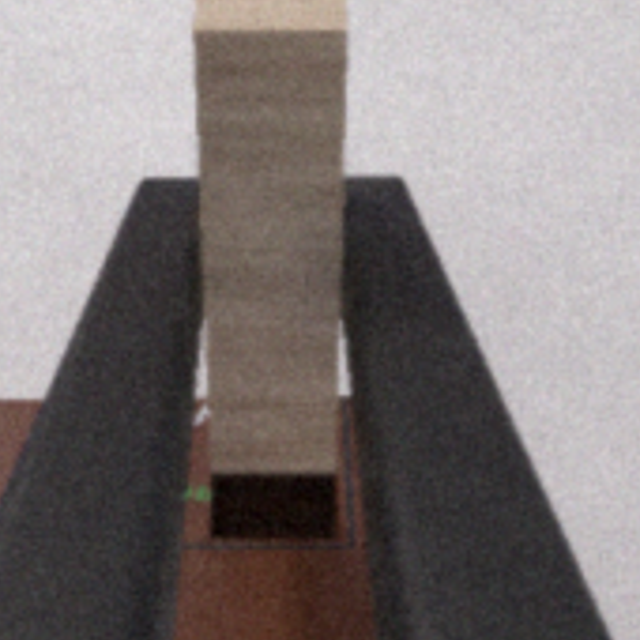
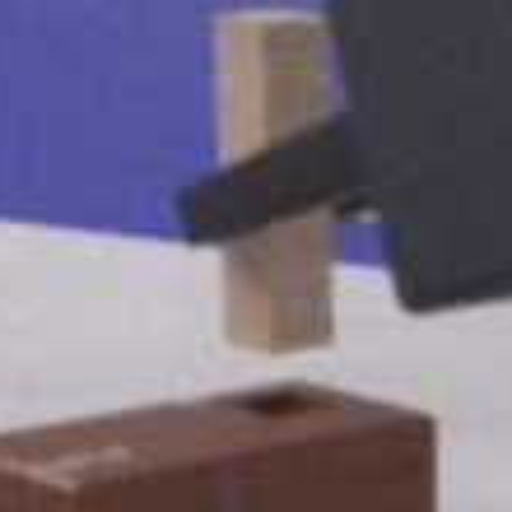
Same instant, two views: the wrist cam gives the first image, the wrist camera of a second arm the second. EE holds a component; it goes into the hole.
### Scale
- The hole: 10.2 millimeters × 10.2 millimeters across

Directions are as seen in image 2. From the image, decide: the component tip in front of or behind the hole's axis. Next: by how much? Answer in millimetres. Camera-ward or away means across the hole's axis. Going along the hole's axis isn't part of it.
0.2 mm in front
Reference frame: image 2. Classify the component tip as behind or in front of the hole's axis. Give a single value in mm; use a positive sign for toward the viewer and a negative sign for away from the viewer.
0.2
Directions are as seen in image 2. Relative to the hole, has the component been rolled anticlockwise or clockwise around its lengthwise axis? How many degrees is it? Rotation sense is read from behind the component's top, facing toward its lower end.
0 degrees
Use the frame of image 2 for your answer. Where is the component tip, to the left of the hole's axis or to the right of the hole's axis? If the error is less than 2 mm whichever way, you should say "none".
none
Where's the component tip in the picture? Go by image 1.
(272,425)
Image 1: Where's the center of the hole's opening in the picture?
(274,488)
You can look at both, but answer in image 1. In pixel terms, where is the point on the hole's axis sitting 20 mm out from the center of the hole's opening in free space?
(273,303)
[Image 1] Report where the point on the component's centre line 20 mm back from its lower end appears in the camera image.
(271,225)
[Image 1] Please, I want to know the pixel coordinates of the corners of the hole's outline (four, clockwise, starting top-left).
(212,441), (336,440), (341,539), (208,540)
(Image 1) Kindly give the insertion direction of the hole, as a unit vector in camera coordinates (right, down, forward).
[0.01, 0.79, 0.61]
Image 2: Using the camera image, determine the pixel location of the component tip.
(279,344)
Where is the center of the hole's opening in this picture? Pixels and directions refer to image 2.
(281,404)
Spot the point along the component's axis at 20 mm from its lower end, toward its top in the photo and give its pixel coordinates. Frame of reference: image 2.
(275,179)
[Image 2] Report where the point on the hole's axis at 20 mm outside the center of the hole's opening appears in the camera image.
(276,241)
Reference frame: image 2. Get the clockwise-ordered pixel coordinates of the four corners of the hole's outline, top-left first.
(221,403), (288,390), (340,405), (272,418)
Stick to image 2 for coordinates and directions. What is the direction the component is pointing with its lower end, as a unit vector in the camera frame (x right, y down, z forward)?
[-0.03, 0.96, 0.27]
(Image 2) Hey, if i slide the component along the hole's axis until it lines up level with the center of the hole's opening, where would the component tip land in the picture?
(281,404)
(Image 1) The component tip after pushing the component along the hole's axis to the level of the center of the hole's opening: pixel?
(273,490)
